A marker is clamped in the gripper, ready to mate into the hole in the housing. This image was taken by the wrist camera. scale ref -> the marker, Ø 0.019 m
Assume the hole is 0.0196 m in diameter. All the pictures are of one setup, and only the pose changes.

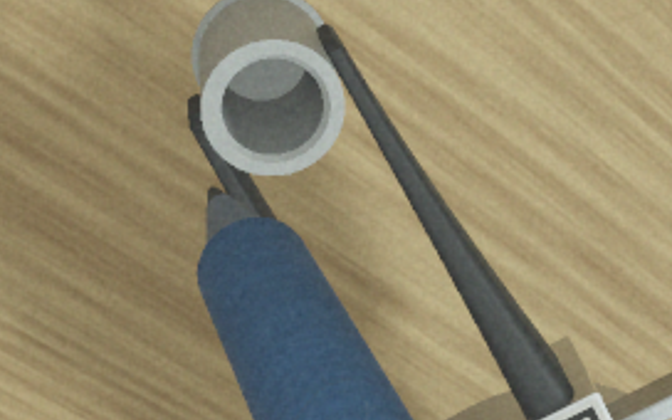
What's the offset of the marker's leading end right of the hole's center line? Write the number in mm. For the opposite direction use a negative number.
-13.3
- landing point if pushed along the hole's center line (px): (212, 178)
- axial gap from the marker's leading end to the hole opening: 6.9 mm

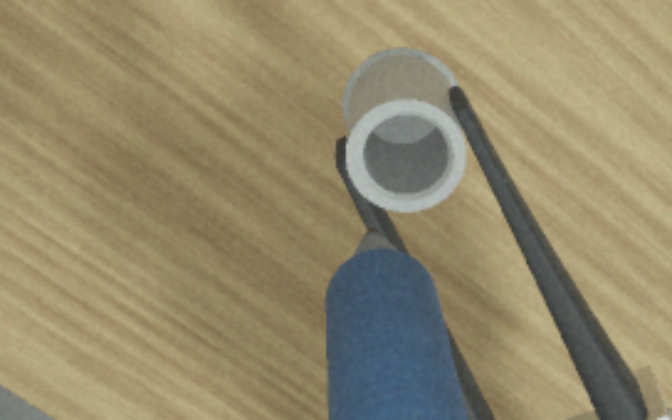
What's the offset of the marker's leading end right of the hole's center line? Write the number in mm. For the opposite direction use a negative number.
-7.7
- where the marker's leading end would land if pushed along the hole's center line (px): (371, 148)
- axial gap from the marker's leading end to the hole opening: 48.9 mm

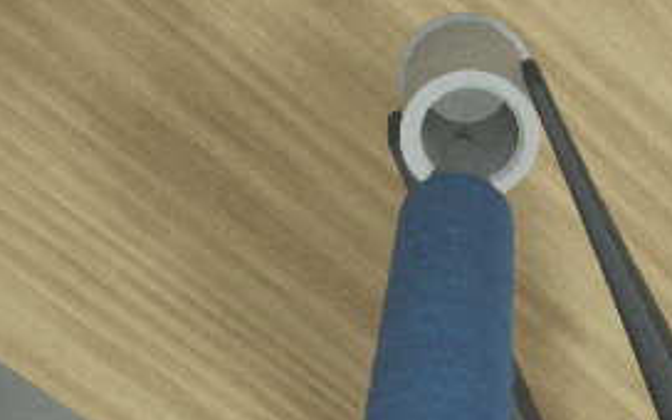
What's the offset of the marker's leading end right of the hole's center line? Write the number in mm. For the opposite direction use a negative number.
-1.1
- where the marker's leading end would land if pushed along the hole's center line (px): (462, 114)
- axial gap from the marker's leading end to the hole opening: 10.9 mm

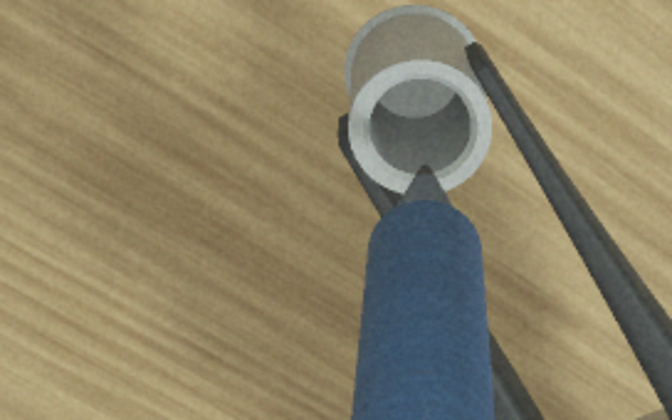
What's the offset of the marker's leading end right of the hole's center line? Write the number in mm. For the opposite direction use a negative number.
0.1
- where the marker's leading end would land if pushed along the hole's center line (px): (424, 162)
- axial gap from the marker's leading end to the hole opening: 3.7 mm

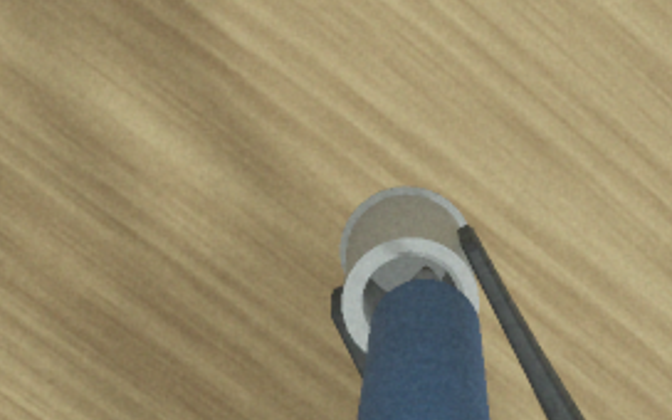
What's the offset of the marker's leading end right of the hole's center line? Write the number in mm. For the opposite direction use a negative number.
3.7
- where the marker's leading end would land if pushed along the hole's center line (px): (425, 267)
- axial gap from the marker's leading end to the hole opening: 2.4 mm

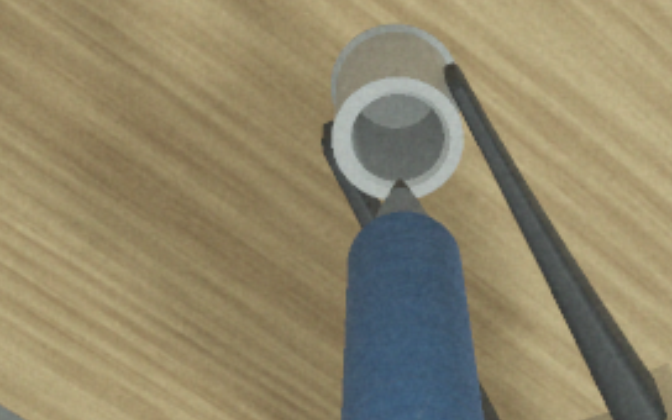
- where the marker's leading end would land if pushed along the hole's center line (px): (397, 140)
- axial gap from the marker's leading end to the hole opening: 25.4 mm

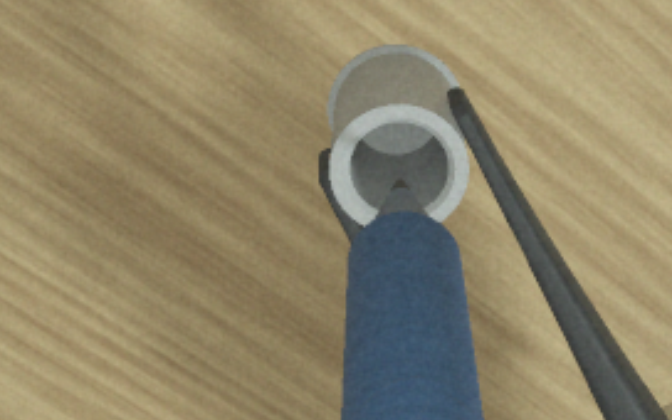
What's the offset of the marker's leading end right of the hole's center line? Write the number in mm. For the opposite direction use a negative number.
0.0
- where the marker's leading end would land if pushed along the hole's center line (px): (399, 170)
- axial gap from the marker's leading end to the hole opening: 7.2 mm

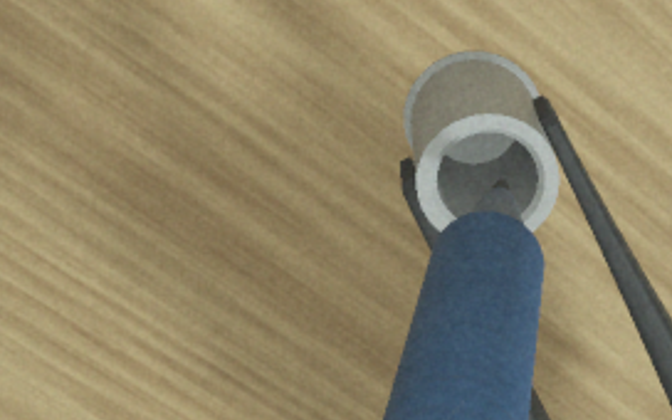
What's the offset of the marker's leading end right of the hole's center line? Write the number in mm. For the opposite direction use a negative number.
2.7
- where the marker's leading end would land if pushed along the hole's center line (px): (502, 182)
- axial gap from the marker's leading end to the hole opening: 0.3 mm
